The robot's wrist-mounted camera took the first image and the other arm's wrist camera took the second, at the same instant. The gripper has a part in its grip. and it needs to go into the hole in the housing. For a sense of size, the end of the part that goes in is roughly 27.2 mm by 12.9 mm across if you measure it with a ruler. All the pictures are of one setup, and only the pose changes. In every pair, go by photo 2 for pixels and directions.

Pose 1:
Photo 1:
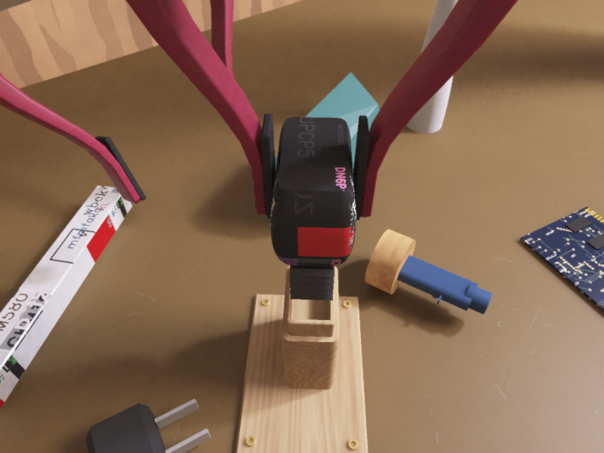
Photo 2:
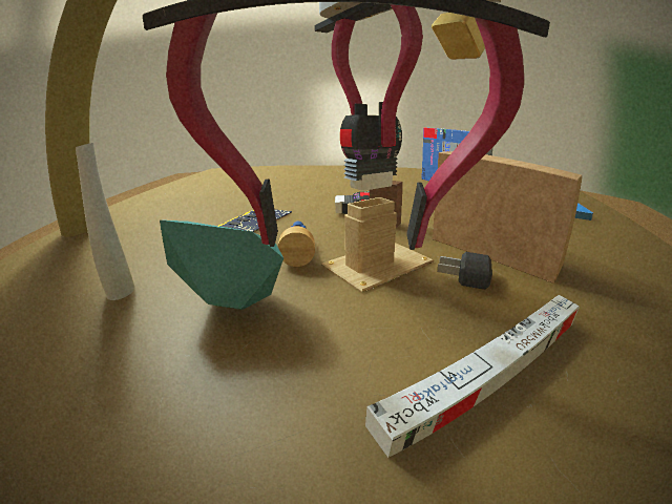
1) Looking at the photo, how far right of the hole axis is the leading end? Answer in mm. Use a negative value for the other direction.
0.0
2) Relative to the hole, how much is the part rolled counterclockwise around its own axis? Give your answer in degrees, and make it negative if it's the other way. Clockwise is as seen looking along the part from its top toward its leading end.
0
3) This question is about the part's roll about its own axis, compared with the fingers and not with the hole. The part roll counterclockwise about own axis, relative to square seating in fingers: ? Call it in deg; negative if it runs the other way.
0
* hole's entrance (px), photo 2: (371, 202)
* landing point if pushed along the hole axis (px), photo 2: (371, 202)
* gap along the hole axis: 11.2 mm

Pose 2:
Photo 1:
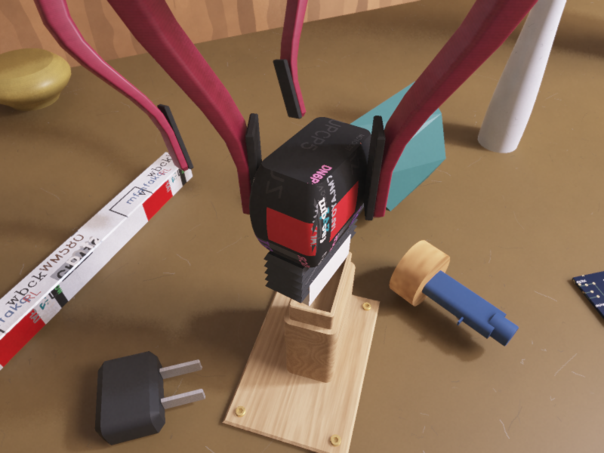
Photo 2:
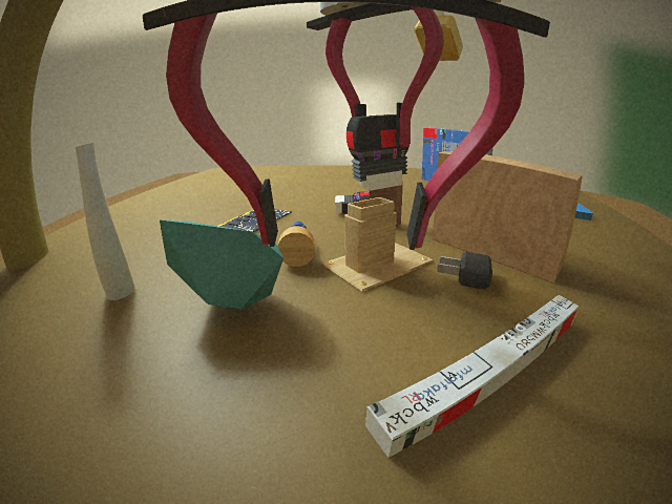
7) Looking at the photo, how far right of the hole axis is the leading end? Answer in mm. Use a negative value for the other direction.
+6.6
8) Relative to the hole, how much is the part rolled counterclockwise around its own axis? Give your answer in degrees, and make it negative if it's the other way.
-15
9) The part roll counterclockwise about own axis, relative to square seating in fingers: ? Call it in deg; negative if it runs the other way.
-29
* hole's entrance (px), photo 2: (371, 202)
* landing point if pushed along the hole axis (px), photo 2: (380, 201)
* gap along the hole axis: 11.3 mm

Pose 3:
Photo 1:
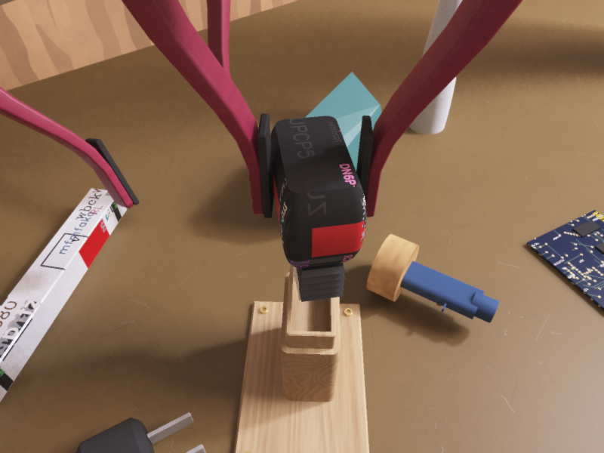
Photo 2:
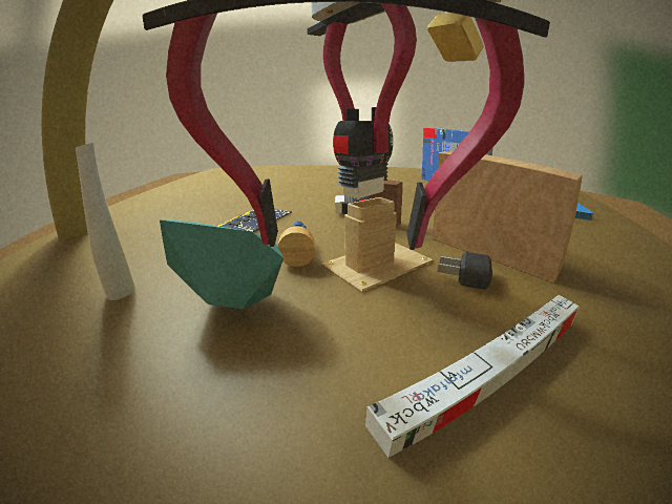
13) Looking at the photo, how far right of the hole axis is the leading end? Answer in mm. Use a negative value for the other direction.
-5.0
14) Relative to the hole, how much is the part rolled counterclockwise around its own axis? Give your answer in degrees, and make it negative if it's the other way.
+11
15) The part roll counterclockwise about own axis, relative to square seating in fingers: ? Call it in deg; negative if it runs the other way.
+11
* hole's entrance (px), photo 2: (371, 202)
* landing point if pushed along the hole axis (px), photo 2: (364, 204)
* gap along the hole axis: 7.5 mm
